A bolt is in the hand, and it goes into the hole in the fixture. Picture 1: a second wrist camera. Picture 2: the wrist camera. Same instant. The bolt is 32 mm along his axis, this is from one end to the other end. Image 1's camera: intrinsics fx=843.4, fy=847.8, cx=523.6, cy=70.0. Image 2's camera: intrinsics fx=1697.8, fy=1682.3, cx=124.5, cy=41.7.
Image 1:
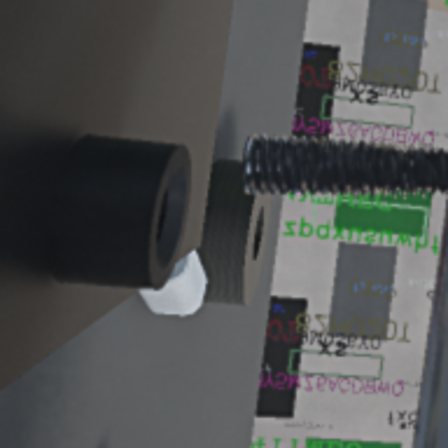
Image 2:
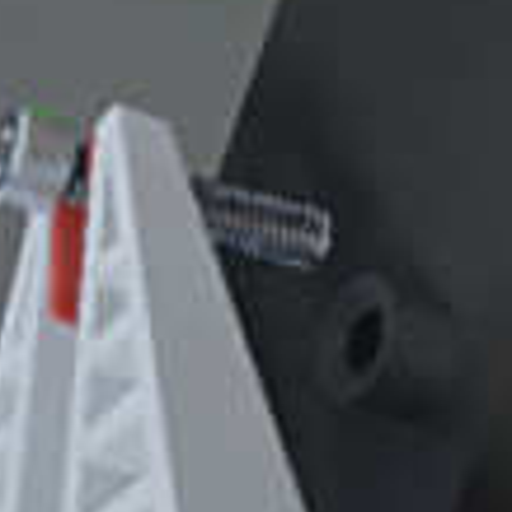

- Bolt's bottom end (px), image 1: x=248, y=163
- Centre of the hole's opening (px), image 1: x=172, y=216
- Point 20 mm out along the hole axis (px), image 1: x=402, y=237
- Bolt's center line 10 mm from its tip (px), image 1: x=353, y=167
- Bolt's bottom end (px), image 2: x=315, y=240
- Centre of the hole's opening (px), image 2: x=354, y=338
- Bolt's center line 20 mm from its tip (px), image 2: x=126, y=187
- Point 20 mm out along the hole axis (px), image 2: x=173, y=276
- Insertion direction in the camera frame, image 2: [0.86, 0.34, 0.37]
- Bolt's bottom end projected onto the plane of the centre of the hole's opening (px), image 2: x=355, y=255
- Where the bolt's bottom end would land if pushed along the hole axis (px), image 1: x=198, y=158

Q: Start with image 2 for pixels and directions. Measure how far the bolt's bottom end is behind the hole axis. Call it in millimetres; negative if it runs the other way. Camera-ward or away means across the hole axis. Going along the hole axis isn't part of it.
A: 4.5

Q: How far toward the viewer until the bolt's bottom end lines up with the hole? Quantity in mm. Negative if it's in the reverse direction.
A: 4.5

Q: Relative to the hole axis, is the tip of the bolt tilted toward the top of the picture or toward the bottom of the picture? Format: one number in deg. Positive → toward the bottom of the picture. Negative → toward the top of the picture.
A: -4

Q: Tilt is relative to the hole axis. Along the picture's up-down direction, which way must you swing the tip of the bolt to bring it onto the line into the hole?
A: Downward

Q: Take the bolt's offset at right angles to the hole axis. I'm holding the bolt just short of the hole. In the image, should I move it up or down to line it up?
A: down

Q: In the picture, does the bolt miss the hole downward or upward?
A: It misses upward in the picture.

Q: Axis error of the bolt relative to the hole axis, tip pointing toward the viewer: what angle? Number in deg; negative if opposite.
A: 4

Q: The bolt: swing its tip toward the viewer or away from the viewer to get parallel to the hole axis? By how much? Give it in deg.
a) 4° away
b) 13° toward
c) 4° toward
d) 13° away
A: a

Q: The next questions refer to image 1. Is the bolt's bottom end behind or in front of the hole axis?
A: Behind

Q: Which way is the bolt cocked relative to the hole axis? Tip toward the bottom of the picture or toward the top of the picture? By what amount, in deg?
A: 4° down
